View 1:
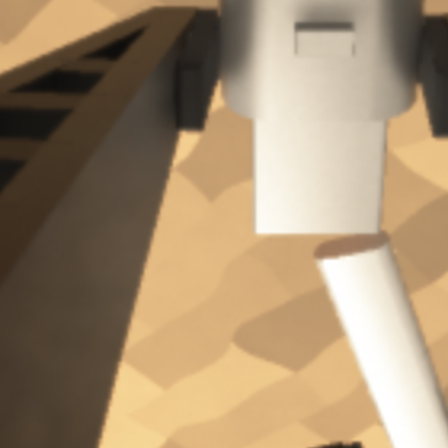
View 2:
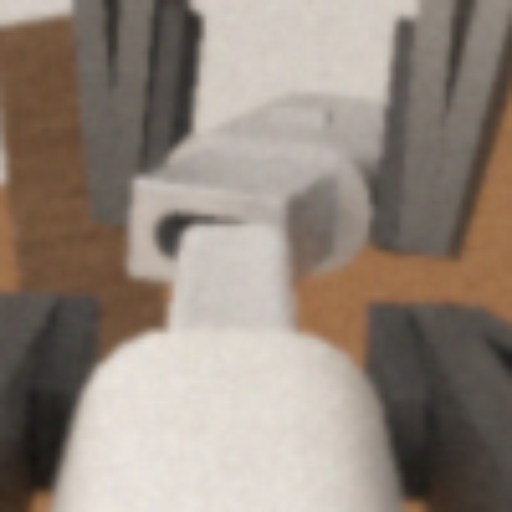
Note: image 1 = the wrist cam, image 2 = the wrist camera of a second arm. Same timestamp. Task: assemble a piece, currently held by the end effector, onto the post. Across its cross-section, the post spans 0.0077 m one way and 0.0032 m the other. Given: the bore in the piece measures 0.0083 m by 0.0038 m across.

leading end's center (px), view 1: (315, 210)
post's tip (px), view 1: (351, 245)
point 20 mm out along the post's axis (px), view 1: (288, 77)
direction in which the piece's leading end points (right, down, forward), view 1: [-0.03, 0.84, 0.53]
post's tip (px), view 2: (234, 247)
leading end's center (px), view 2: (205, 240)
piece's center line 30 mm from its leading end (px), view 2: (319, 168)
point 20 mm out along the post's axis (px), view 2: (236, 196)
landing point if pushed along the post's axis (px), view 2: (204, 253)
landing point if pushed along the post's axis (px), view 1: (329, 246)
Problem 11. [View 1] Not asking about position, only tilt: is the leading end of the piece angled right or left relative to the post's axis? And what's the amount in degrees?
left, 18°
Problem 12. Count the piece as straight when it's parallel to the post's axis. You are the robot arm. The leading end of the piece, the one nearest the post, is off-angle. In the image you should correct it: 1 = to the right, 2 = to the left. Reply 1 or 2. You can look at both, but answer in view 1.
1
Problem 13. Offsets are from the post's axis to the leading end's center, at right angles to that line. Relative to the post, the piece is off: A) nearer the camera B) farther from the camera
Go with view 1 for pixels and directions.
B
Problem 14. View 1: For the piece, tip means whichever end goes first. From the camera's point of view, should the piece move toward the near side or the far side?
Toward the near side.
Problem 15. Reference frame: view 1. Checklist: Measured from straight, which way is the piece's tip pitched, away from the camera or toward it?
The tip is pitched 6° away from the camera.
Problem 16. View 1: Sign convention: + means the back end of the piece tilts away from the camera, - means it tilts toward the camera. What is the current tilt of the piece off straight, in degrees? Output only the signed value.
-6
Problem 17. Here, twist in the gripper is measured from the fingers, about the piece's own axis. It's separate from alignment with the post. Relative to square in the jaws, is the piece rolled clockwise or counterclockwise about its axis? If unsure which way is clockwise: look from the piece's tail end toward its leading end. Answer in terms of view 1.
counterclockwise
